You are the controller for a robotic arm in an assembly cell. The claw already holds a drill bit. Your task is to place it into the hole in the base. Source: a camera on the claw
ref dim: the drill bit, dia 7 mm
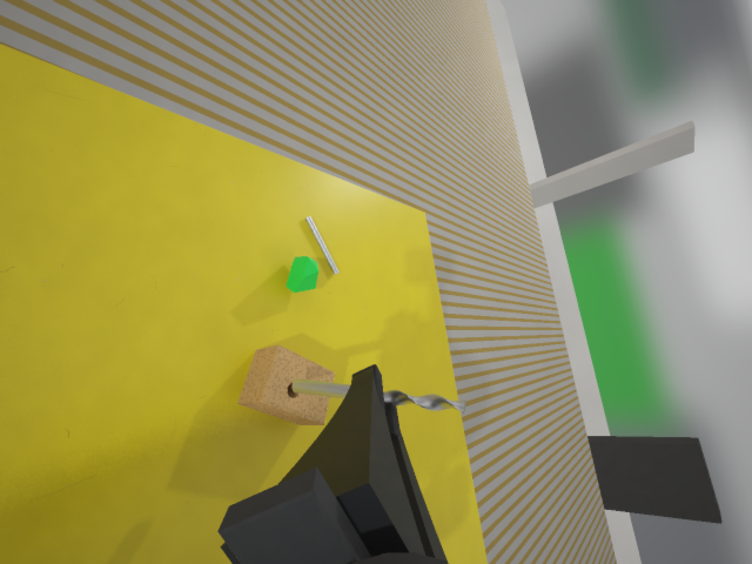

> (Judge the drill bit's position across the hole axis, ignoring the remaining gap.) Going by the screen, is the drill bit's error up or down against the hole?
The error is up on the screen.
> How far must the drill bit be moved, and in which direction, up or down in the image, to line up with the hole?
2.4 mm down
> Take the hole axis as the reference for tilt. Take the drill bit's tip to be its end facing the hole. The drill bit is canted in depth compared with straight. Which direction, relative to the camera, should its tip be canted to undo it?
Away from the camera
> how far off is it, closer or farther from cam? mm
closer, 8.0 mm
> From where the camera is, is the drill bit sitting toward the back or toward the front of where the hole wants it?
front
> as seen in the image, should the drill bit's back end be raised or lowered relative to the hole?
it should be raised.
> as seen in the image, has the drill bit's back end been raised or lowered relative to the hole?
it's been lowered.
